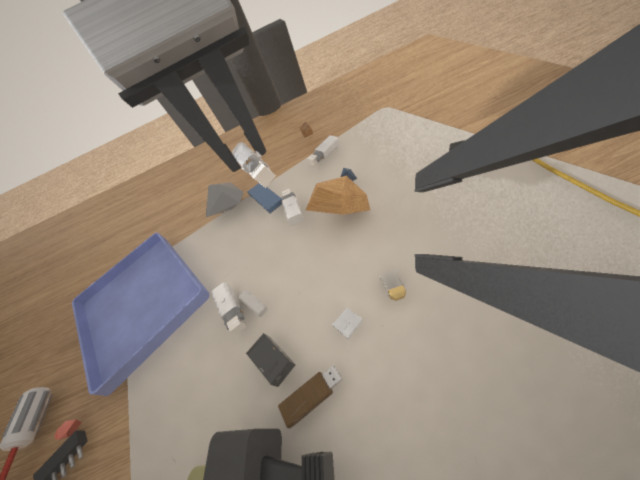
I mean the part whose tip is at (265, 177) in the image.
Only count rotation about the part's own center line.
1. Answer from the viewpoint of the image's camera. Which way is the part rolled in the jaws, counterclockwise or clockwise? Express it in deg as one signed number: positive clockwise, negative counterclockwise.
-18

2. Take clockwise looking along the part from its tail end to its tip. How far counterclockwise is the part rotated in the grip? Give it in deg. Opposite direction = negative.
-18
